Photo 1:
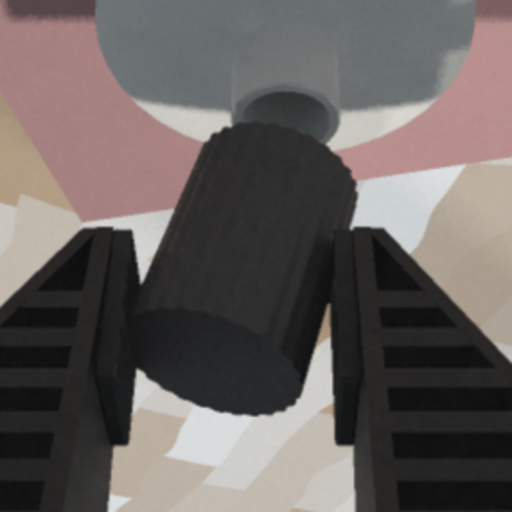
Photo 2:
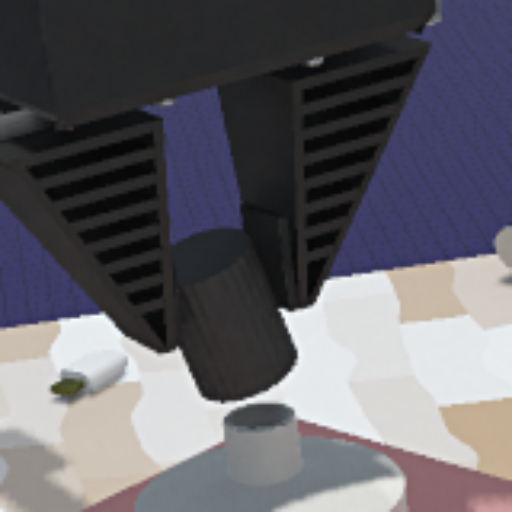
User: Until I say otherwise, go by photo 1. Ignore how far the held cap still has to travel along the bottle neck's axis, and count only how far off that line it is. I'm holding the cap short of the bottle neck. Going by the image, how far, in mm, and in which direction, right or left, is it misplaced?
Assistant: 1.1 mm, left
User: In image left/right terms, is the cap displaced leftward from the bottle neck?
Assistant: Yes
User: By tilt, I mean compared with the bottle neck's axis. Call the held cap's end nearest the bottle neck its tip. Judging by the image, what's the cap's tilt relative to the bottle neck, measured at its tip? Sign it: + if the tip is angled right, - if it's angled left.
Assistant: 16°
